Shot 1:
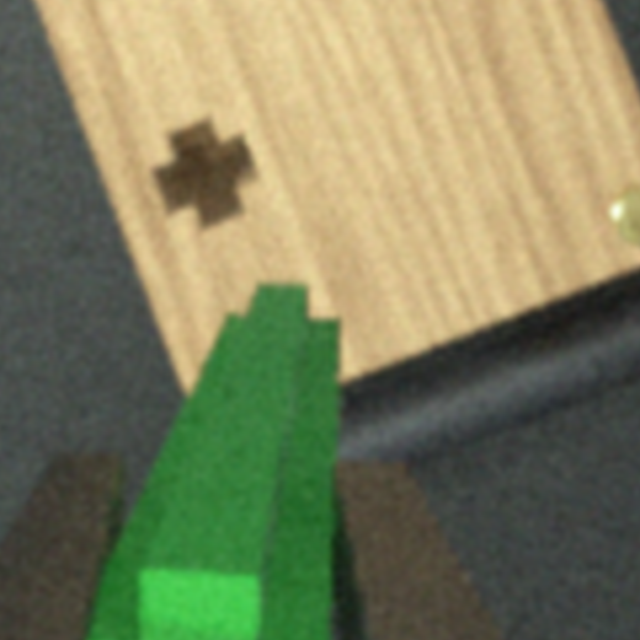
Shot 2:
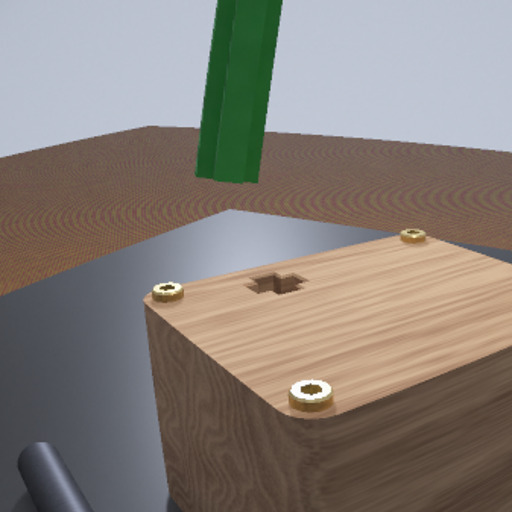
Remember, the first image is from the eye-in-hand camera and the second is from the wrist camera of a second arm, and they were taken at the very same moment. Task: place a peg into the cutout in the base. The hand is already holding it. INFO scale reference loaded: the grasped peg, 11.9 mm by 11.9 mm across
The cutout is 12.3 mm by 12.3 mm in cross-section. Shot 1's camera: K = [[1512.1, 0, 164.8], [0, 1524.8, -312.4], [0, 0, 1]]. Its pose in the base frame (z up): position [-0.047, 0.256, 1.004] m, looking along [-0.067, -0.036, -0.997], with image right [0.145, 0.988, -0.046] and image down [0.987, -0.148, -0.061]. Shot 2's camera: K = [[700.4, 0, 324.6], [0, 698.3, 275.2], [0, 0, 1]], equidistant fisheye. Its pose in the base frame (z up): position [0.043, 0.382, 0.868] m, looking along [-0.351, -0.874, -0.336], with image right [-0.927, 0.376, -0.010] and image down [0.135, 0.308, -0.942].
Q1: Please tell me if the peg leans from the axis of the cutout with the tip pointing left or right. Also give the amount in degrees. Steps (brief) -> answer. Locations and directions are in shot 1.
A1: Tip at (282,343)
50 mm back along its center line: (253,470)
If it were straight, that would be at (305,599)
The difference has a component of 48.7 px left
At about 13.77 px/mm, that's 48.7 / 13.77 = 3.5 mm
Its back end leans asin(3.5 / 50) = 4° that way, so its tip points right
Final answer: Right, 4°

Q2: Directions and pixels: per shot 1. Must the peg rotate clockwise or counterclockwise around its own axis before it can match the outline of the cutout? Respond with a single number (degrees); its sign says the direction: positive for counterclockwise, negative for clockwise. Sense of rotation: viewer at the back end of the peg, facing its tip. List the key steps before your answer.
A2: Across its tip, its midline runs from (226,340) to (340,346)
Matched to the cutout, that would run from (230,363) to (335,322)
So it's rolled about 22° clockwise
Final answer: 22

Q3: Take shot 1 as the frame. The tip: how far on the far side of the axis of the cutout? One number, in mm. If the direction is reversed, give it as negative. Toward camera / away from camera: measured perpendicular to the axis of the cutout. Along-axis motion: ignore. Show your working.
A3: Shot 1: tip at (282,343), cutout at (207,175)
Shot 2: tip at (225,178), cutout at (276,282)
Let g be the gap along the axis, d the offset away from shot 1's camera, and s the offset to the right in shot 1
s ≈ 8.2 mm
In shot 1 it looks 16.0 mm out along the axis: 0.25 g + 0.97 d - 0.08 s = 16.0
In shot 2 it looks 20.5 mm out along the axis: 0.94 g - 0.06 d - 0.34 s = 20.5
Solving: g = 25.5 mm, d = 10.6 mm
Final answer: 10.6

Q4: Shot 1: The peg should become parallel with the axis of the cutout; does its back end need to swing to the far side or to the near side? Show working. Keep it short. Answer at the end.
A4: If it were straight, the peg would be seen about 20° from end-on
It's seen about 10° from end-on
Its back end leans 20 - 10 = 10° to the near side, so its tip points to the far side
Final answer: Far side
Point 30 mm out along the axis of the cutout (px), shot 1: (202,251)
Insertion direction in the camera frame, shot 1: [0.05, 0.06, 1.00]
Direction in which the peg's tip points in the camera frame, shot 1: [0.12, 0.23, 0.97]
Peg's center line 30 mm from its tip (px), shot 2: (245,25)
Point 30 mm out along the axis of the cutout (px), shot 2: (272,146)
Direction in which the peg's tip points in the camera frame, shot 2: [-0.14, 0.96, 0.23]
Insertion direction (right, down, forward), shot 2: [0.01, 0.94, 0.34]
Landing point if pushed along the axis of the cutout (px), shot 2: (232,301)
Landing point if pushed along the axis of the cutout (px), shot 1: (276,265)
